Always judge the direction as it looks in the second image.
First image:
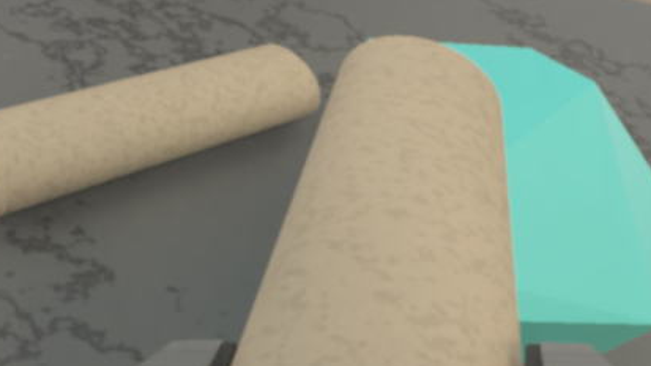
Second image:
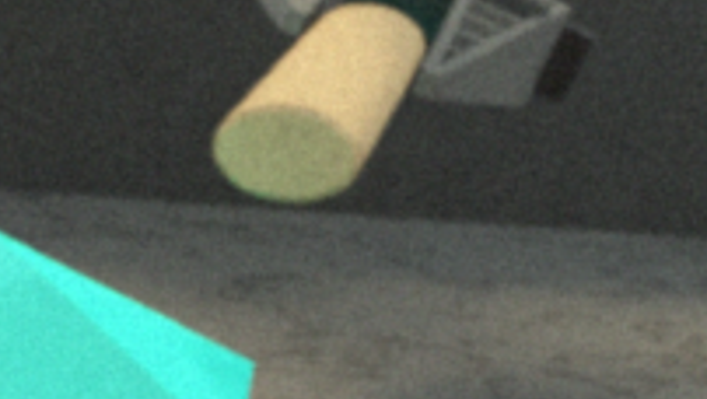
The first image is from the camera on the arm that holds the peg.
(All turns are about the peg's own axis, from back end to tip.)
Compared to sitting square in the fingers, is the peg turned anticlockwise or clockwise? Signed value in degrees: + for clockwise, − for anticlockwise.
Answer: -20

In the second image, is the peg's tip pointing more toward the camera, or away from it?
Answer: Toward
